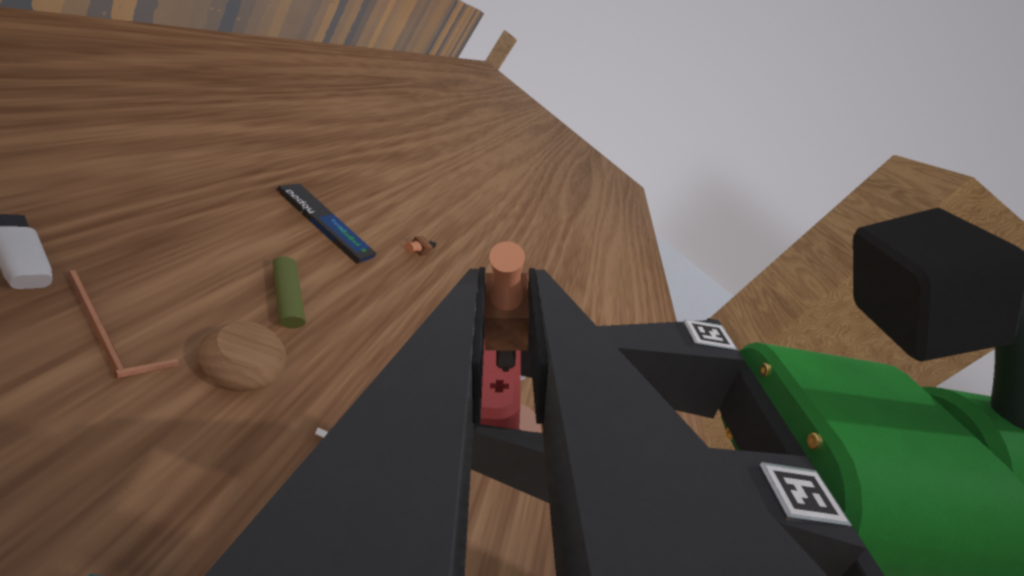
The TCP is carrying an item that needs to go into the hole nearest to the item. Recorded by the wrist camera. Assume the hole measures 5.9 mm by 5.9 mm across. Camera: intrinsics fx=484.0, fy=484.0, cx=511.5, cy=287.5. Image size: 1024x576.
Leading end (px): (505, 366)
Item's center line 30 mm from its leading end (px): (506, 288)
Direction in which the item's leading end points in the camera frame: [-0.02, 0.74, 0.67]
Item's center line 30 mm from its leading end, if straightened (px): (508, 272)
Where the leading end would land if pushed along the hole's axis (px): (504, 398)

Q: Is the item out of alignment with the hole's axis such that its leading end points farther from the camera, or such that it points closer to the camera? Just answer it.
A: Farther

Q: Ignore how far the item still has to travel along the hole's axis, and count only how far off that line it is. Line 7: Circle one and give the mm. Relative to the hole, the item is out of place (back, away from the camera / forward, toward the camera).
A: Forward, toward the camera, 5.6 mm

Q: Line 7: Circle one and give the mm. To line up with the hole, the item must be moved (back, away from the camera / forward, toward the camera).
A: Back, away from the camera, 5.6 mm

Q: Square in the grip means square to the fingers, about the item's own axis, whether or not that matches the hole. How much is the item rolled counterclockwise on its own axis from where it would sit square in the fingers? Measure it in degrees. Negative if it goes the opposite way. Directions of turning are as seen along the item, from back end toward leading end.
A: -0.5
